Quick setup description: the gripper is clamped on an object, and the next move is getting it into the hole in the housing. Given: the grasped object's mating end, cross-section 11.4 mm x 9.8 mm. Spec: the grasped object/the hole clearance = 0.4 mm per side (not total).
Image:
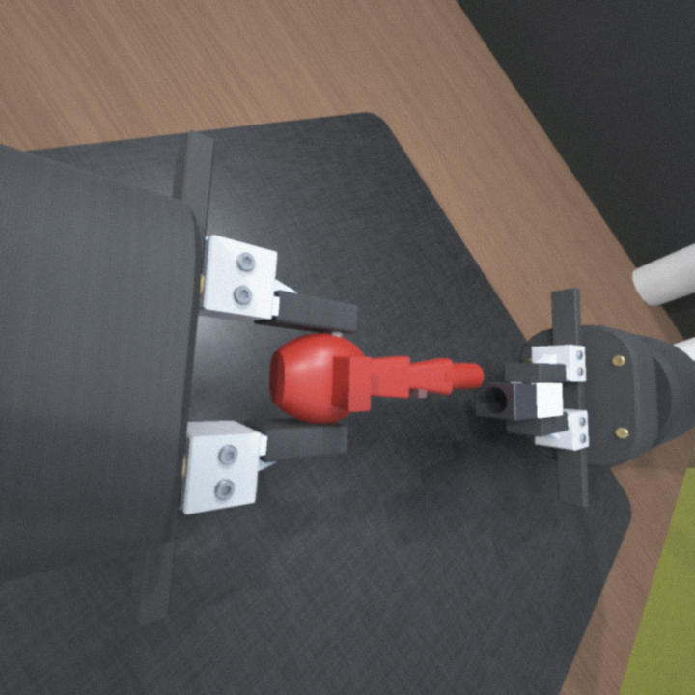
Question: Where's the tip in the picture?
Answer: (474, 376)
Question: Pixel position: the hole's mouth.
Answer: (494, 400)
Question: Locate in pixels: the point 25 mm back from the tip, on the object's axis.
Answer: (424, 376)
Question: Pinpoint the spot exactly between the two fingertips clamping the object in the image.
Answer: (337, 377)
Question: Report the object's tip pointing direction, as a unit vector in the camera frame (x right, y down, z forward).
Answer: [0.87, 0.03, 0.48]
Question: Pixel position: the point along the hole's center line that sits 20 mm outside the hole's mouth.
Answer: (462, 402)
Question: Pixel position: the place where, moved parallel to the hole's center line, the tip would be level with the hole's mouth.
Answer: (479, 376)
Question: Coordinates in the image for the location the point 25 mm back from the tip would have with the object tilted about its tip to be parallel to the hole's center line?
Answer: (432, 375)
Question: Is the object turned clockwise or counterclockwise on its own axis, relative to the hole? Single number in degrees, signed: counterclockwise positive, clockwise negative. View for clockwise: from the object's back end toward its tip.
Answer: -3.9
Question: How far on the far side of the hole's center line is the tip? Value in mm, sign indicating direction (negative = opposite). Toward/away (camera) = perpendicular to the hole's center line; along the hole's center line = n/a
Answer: 5.8
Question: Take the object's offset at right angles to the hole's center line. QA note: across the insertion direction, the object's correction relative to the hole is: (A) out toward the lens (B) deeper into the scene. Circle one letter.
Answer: A
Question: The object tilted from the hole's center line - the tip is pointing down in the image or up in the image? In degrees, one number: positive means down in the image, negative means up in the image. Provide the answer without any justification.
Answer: -0.9
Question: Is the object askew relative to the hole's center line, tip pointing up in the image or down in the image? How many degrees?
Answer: 0.9° up
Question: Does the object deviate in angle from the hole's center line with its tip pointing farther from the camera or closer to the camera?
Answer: Closer
